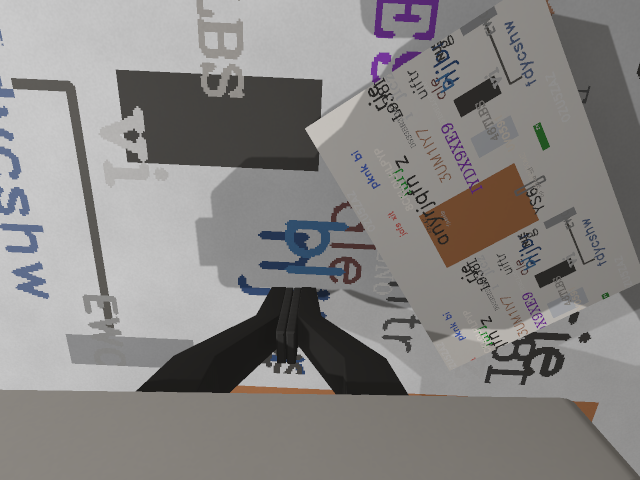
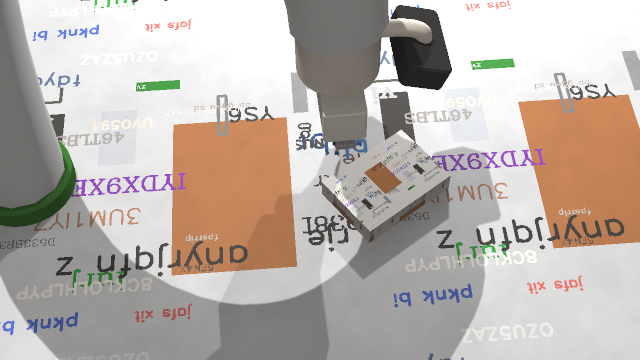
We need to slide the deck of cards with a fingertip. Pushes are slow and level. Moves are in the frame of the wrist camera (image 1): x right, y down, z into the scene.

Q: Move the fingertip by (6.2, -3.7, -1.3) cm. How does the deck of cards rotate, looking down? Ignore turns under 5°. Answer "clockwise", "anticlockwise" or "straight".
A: straight
